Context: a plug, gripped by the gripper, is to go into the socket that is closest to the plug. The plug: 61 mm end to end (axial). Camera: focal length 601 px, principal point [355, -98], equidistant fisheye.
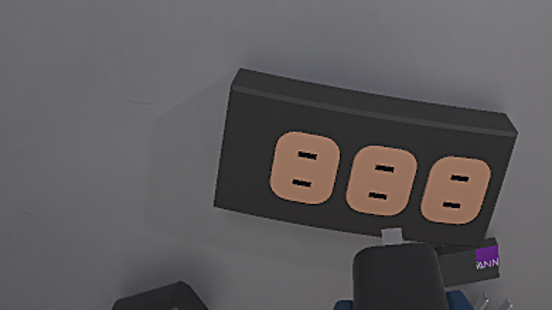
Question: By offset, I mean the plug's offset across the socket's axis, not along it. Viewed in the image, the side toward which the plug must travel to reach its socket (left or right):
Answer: Left
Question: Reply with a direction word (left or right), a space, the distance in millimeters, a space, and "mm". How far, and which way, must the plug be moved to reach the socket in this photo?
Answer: left 1.3 mm
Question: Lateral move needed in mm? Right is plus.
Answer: -1.3 mm
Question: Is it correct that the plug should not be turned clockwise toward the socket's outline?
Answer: No
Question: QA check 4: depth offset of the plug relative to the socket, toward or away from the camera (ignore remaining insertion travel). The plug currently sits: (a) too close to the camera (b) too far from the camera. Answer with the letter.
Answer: b
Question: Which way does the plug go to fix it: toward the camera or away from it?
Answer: Toward the camera, 3.5 mm.
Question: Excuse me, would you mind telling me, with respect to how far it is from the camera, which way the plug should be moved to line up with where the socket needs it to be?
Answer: Nearer the camera
